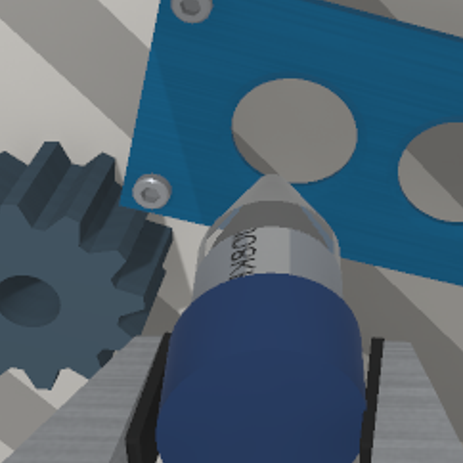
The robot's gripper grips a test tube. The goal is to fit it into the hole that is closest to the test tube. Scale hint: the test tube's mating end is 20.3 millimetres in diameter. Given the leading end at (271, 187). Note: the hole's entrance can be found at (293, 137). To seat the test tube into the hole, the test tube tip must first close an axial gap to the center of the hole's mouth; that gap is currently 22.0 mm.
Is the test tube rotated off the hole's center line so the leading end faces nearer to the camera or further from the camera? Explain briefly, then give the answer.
If it were straight, the test tube would be seen about 36° from end-on
It's seen about 34° from end-on
Its tail end leans 36 - 34 = 2° nearer to the camera, so its leading end points further from the camera
Final answer: Further
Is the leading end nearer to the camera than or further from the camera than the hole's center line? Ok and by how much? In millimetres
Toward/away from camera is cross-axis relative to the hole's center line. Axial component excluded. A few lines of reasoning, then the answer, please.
Leading end at (271, 187), hole at (293, 137)
Gap along the axis ≈ 22.0 mm
Pushed straight in, it lands at (292, 116)
Its miss has a component of 20.0 px nearer to the camera
Scale that way ≈ 4.72 px/mm
Offset = 20.0 / 4.72 = 4.2 mm
Final answer: 4.2 mm nearer
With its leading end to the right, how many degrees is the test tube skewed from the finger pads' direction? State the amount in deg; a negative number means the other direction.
-9
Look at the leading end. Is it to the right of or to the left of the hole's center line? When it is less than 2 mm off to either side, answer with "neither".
neither
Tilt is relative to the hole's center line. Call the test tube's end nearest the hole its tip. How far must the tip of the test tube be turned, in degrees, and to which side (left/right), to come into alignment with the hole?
8 degrees, right
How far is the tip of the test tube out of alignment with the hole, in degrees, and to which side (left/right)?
8 degrees, left
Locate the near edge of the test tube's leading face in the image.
(275, 174)
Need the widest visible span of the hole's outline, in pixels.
127
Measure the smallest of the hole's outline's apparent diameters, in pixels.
107
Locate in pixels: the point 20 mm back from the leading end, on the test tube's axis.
(269, 267)
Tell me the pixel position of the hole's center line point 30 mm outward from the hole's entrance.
(263, 241)
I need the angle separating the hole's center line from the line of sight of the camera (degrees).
33
